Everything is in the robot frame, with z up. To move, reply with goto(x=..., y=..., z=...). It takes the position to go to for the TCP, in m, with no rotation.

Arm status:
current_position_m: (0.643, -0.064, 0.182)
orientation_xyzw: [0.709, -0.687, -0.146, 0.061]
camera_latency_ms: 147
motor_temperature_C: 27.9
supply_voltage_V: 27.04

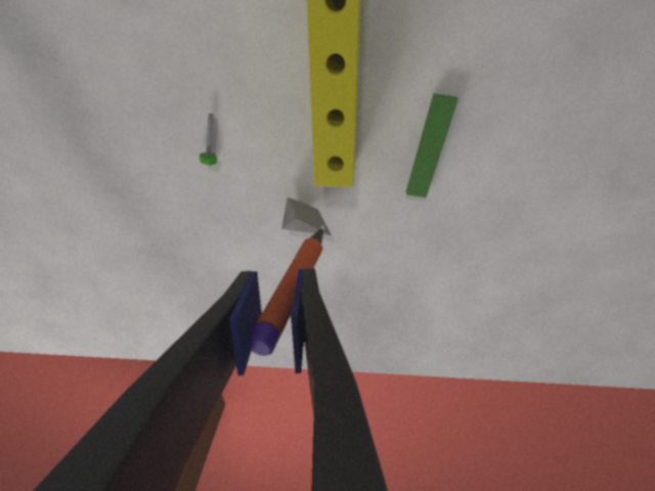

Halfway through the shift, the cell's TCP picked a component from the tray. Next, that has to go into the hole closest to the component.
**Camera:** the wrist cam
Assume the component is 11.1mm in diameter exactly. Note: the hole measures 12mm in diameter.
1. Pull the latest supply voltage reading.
27.04 V
